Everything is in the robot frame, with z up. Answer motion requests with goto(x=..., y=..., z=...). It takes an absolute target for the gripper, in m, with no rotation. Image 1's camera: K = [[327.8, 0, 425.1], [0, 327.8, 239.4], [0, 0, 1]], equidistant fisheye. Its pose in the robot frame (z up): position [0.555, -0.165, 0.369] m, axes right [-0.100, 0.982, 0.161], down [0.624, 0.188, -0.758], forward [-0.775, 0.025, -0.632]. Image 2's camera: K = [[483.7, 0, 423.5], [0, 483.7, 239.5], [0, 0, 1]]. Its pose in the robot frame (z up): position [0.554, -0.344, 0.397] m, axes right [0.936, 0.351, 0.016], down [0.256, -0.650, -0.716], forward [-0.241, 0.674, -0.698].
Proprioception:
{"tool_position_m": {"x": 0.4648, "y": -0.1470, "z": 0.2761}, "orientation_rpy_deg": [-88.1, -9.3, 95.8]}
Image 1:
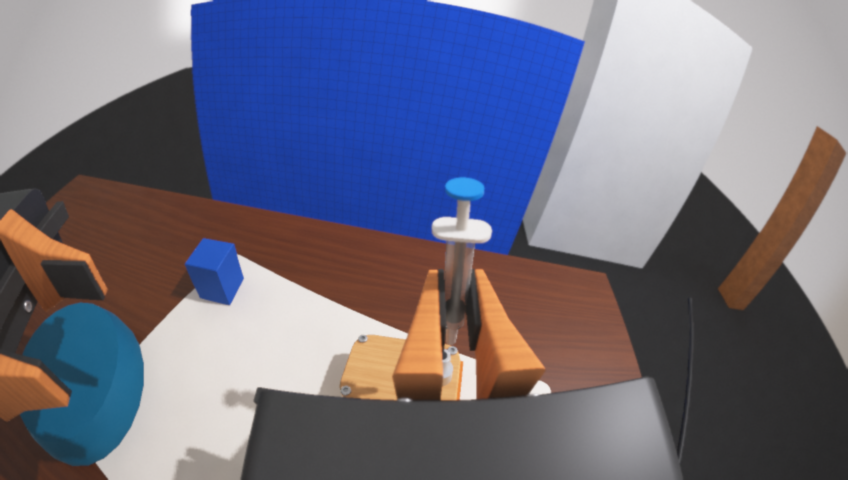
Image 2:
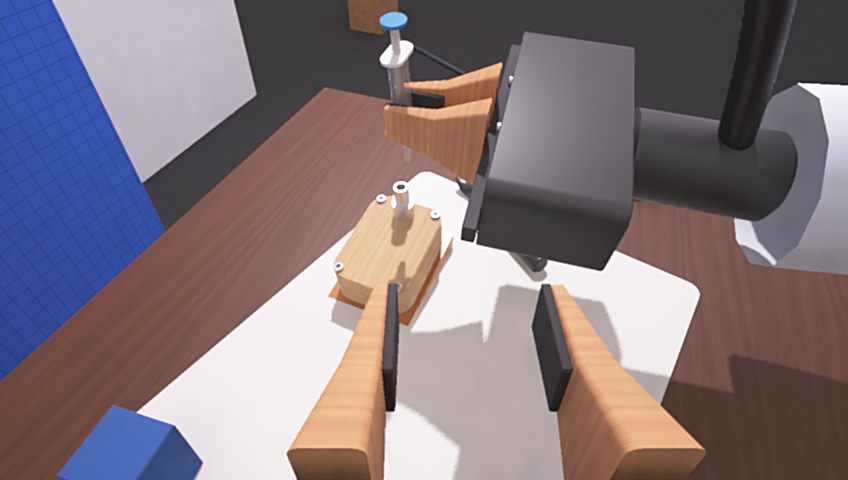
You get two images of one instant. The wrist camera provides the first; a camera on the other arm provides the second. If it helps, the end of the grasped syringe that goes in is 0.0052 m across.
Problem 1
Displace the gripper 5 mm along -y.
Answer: goto(x=0.4648, y=-0.1520, z=0.2761)
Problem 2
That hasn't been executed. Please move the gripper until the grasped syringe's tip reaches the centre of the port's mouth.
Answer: goto(x=0.4606, y=-0.1473, z=0.2558)
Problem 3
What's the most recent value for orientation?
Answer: [-88.1, -9.3, 95.8]
